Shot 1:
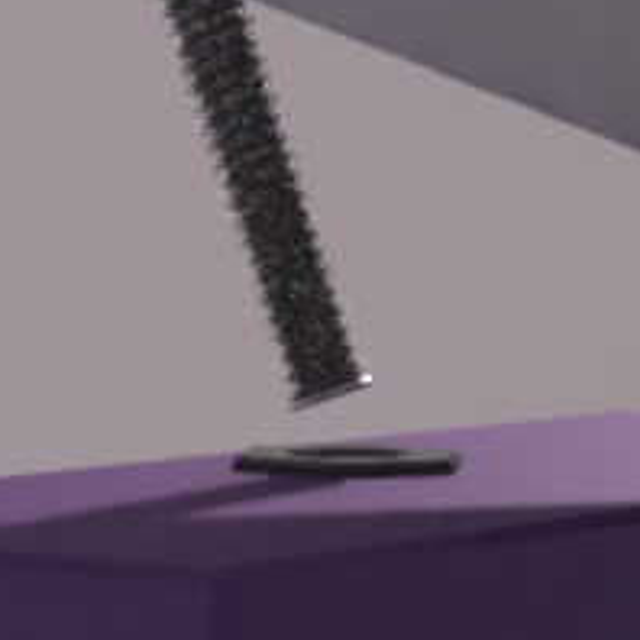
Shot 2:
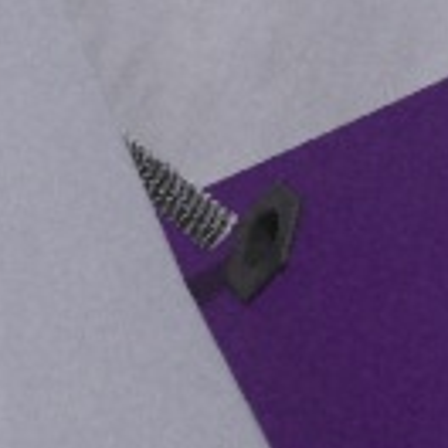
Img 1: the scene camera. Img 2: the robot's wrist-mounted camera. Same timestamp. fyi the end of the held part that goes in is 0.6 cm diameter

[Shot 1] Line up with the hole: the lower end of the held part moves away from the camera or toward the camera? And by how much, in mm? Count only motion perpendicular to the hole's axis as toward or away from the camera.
away, 2 mm
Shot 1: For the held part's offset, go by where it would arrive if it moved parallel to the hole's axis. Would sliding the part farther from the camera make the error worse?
No
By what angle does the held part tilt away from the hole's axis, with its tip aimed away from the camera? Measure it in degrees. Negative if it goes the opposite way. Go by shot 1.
-4
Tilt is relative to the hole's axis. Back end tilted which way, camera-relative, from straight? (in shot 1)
Away from the camera.
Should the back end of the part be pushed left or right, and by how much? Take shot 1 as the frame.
Right, 19°
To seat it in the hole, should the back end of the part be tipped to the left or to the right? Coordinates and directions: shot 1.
right
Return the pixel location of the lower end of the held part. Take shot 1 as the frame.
(332, 399)
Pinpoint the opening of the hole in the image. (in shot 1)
(347, 452)
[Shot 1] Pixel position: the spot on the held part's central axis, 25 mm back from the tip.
(212, 31)
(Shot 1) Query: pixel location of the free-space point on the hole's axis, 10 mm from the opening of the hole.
(349, 300)
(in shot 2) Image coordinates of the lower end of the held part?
(223, 234)
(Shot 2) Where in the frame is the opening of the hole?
(258, 239)
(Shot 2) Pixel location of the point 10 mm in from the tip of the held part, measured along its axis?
(160, 185)
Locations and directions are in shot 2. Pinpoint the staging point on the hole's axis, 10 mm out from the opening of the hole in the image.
(190, 208)
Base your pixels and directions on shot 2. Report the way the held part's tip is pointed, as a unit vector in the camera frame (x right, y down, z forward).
[0.79, 0.61, -0.04]
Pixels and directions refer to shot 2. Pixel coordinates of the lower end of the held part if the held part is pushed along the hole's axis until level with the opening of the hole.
(248, 245)
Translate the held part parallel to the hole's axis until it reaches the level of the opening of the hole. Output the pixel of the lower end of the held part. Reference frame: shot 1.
(331, 455)
